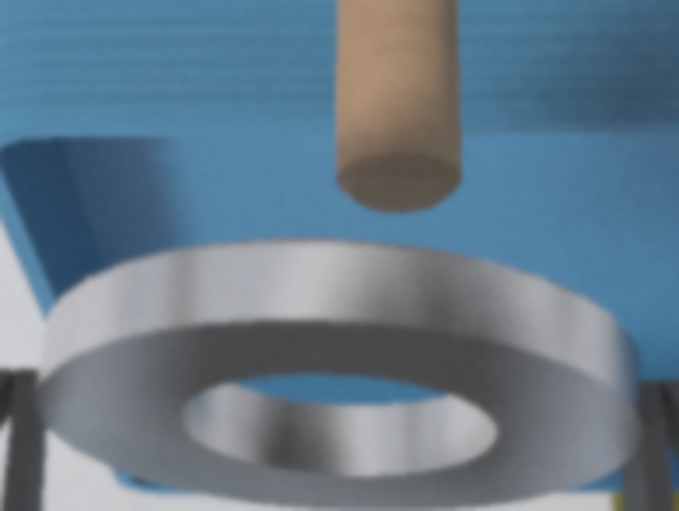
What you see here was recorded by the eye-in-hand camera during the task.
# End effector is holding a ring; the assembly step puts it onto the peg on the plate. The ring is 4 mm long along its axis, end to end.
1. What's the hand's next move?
Swing the ring's tail end 3° to the right, pivoting on its leading end. Move the ring 4 mm to the right and 7 mm away from the viewer. Then slide it straight on.
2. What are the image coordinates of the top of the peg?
(399, 193)
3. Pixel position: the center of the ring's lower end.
(342, 355)
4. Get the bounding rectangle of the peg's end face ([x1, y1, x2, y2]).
[350, 173, 447, 213]
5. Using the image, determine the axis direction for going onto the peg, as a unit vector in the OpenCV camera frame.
[0.00, -0.87, 0.49]
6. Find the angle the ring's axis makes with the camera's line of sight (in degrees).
70°
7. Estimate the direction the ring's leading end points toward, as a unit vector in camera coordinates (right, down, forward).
[0.05, -0.87, 0.49]
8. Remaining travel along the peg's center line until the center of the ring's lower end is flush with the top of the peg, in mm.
13 mm
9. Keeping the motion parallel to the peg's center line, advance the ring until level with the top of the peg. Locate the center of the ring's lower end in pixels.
(343, 149)
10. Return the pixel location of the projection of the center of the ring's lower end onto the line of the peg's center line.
(401, 392)
